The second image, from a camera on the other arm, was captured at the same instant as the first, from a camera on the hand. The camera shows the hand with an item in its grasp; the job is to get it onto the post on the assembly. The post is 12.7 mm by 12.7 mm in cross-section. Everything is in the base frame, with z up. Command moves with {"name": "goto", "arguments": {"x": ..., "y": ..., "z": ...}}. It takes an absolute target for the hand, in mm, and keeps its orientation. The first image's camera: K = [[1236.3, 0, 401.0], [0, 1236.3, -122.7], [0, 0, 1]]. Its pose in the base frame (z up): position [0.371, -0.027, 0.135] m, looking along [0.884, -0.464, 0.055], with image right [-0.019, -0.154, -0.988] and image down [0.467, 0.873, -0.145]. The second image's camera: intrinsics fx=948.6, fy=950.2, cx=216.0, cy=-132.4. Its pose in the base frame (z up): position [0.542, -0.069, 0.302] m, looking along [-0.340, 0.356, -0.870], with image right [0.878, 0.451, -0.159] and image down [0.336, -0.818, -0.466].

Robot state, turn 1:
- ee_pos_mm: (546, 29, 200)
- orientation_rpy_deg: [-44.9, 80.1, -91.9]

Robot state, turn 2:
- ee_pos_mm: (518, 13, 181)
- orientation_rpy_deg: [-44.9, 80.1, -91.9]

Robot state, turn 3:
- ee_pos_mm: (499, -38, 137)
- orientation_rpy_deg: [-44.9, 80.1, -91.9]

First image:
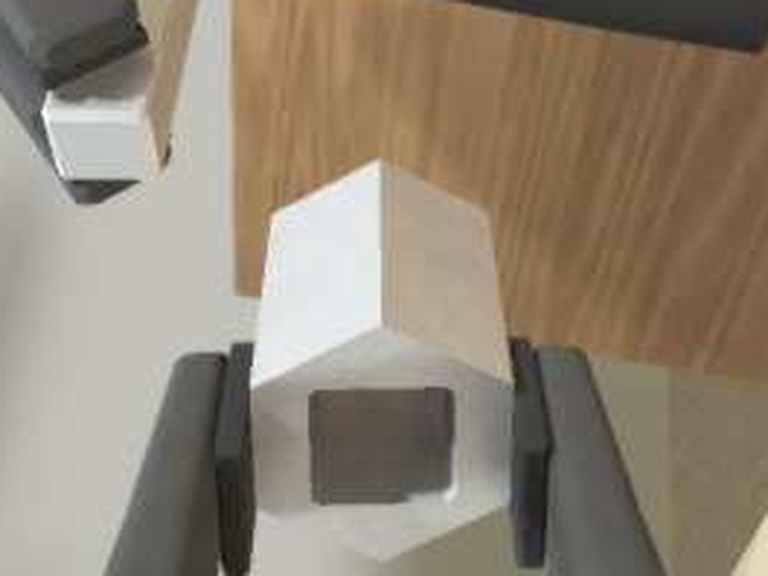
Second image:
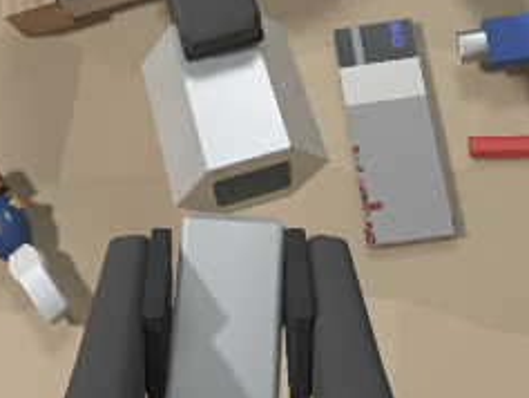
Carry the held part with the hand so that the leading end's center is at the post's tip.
{"name": "goto", "arguments": {"x": 506, "y": -47, "z": 172}}
